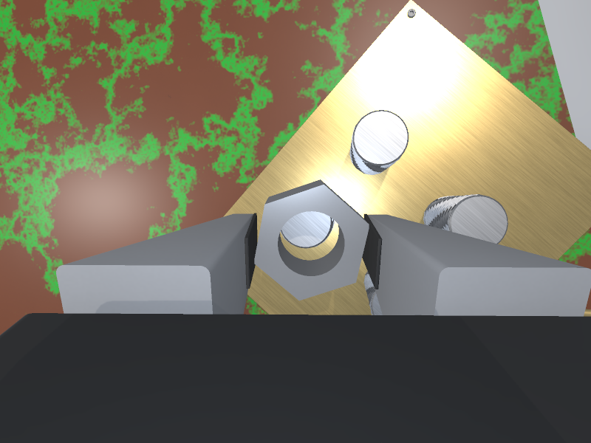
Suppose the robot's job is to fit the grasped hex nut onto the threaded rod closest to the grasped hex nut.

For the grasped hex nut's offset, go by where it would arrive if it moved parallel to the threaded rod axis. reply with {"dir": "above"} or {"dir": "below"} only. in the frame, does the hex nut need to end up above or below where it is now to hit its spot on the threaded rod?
{"dir": "above"}
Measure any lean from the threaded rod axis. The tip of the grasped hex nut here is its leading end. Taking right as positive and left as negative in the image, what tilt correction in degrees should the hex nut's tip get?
7°
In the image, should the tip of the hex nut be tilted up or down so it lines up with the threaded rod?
down
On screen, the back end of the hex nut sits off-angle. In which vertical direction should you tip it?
Up
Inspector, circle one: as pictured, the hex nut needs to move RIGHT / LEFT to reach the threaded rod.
Left
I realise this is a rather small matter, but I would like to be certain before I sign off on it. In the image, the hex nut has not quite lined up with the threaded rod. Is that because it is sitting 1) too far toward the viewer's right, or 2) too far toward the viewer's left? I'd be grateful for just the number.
1
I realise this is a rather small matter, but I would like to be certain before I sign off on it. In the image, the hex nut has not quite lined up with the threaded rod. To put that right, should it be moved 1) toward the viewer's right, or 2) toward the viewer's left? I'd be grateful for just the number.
2
